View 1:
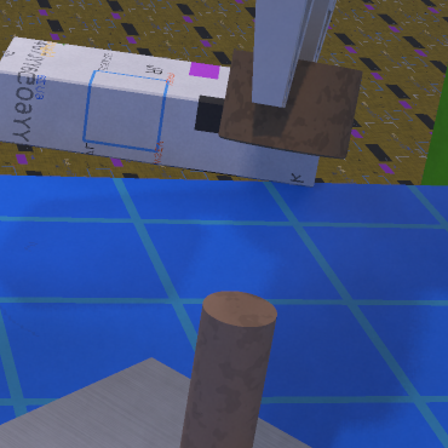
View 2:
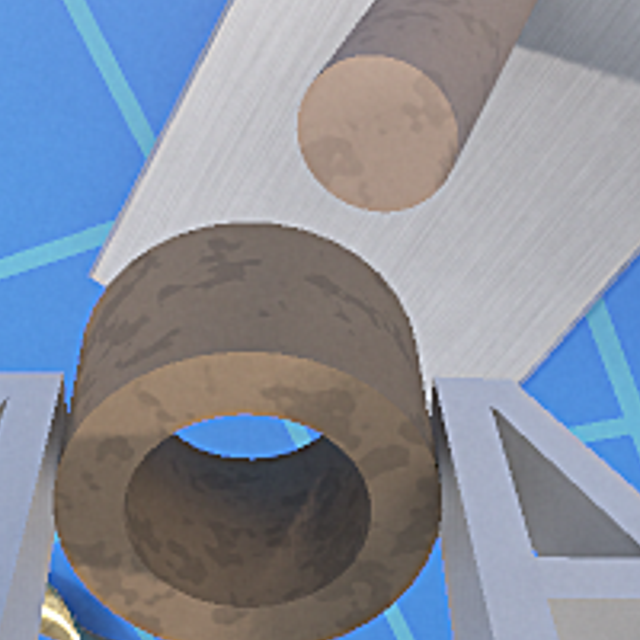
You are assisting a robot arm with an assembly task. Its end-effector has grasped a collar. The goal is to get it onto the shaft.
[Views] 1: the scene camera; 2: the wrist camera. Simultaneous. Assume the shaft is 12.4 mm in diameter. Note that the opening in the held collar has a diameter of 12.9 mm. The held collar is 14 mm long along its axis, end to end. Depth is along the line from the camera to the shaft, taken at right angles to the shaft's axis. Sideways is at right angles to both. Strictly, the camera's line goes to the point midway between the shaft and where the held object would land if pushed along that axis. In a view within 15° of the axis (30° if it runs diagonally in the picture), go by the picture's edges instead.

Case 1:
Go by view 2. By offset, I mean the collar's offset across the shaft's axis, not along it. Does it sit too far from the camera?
Yes.
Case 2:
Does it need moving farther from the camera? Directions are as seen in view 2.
No.
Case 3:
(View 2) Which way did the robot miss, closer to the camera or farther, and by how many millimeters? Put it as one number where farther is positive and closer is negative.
+2 mm
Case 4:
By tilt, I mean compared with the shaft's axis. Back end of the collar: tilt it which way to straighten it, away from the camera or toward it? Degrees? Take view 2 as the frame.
Away from the camera, 10°
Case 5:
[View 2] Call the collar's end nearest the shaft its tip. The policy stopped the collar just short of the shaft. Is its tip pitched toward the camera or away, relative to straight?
Its tip is pitched away from the camera.
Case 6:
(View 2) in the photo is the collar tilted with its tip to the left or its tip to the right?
left
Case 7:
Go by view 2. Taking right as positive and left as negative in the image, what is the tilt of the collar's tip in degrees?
-16°
